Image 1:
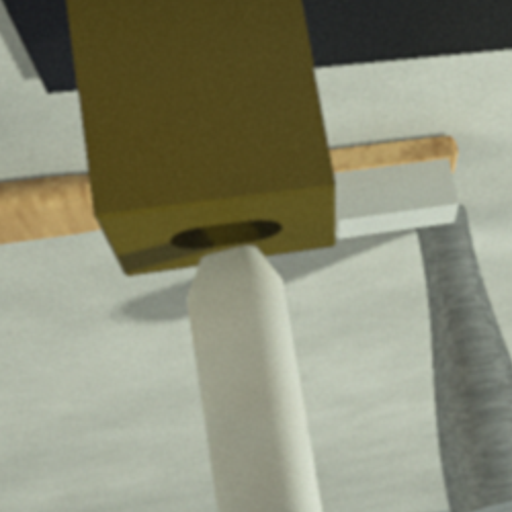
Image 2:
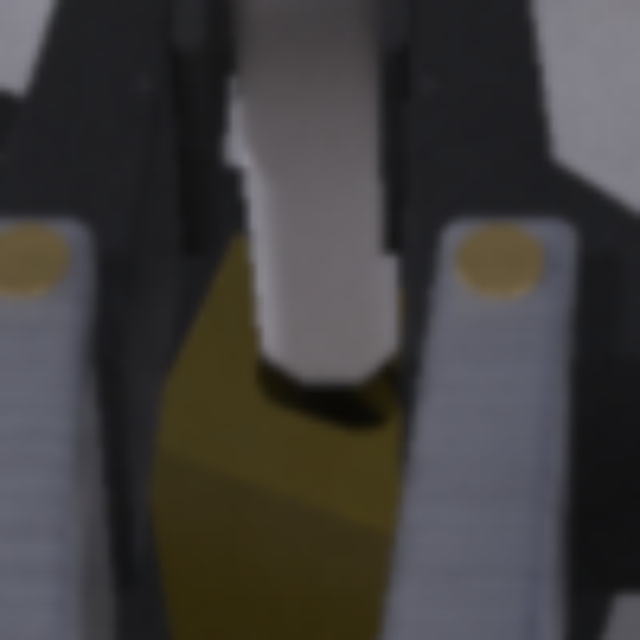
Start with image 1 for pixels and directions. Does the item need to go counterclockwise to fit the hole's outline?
No
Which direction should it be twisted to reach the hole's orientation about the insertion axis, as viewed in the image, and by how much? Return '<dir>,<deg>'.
clockwise,20
